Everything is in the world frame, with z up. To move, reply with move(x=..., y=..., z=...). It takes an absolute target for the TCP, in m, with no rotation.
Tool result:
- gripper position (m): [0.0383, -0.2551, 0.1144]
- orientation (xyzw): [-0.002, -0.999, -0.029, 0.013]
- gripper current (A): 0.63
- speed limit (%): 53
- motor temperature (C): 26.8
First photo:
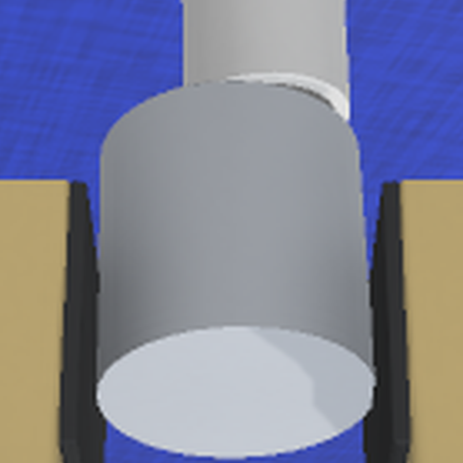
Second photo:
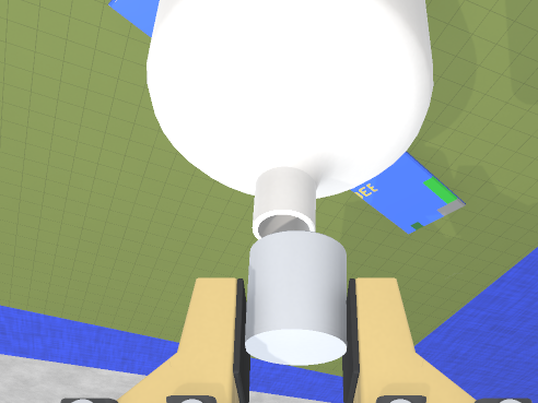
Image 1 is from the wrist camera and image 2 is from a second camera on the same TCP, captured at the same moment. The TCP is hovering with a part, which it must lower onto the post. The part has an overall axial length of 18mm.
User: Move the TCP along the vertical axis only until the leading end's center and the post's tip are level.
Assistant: move(x=0.0383, y=-0.2551, z=0.1107)
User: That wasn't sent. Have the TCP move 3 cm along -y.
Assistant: move(x=0.0383, y=-0.2851, z=0.1144)
